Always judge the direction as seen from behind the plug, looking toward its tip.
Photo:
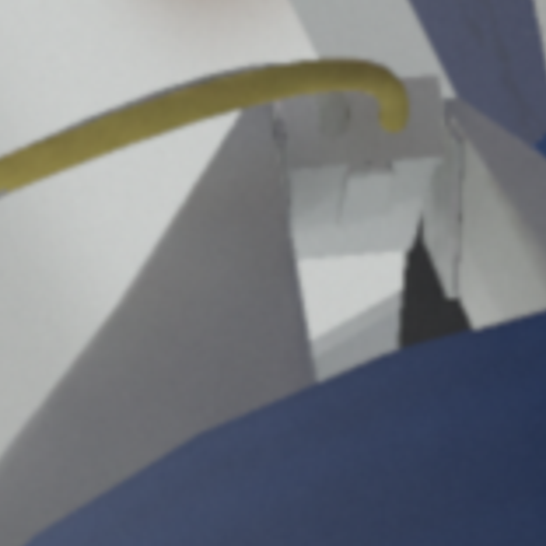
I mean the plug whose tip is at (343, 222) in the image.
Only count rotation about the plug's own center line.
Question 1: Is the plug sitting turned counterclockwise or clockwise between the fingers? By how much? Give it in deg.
5 degrees counterclockwise

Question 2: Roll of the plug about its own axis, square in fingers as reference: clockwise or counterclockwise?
Counterclockwise

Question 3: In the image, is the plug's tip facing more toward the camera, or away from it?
Away
